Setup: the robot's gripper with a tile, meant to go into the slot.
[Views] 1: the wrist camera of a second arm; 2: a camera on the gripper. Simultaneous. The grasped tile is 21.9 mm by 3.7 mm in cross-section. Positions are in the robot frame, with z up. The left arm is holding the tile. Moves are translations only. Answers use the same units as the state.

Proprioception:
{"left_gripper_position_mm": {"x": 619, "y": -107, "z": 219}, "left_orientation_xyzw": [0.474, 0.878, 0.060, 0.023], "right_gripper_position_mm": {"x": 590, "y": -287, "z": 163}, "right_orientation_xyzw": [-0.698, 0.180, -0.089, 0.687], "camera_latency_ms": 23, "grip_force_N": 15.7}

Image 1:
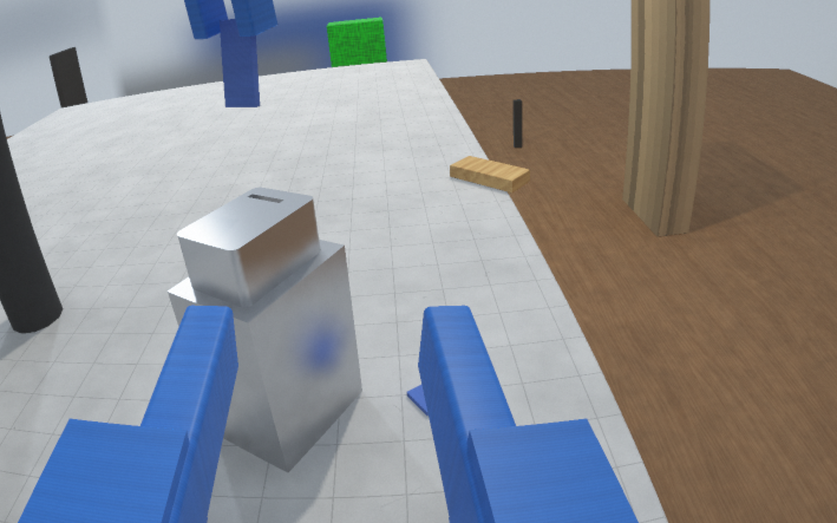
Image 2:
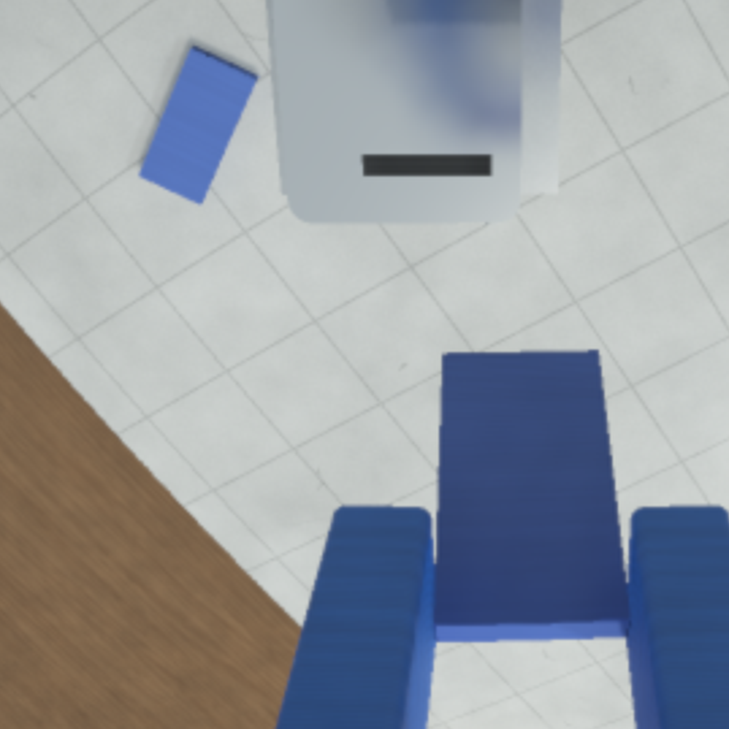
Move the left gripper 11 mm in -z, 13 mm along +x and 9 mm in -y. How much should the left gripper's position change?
{"x": 13, "y": -9, "z": -11}

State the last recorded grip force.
15.7 N
